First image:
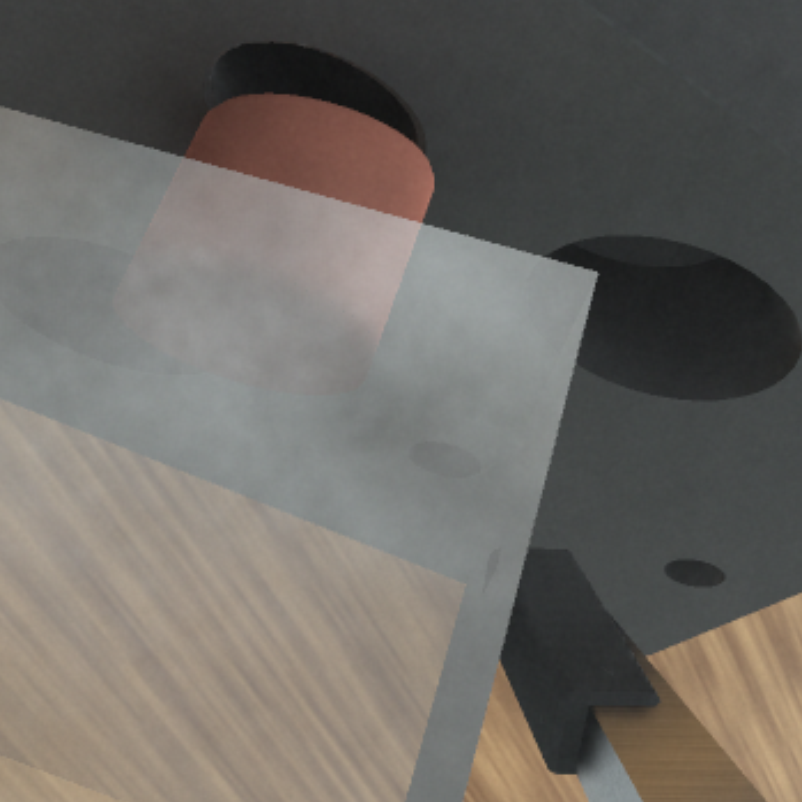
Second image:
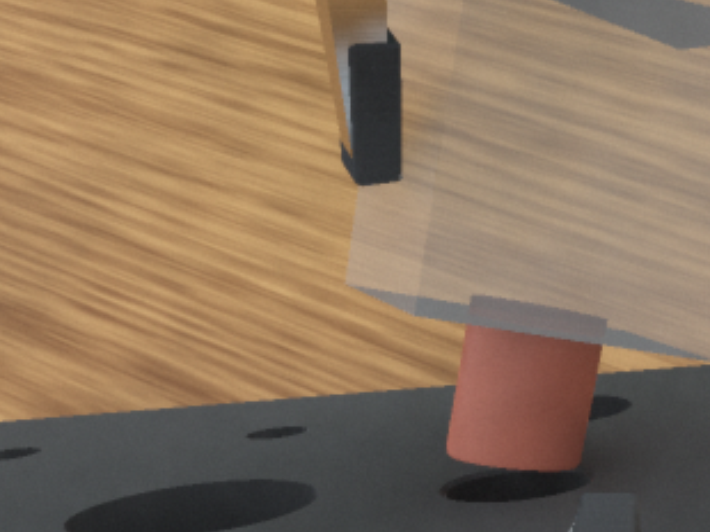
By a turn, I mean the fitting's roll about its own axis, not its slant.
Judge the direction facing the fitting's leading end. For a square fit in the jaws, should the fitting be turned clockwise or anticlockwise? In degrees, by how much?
0 degrees
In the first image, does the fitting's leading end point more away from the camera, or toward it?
Away
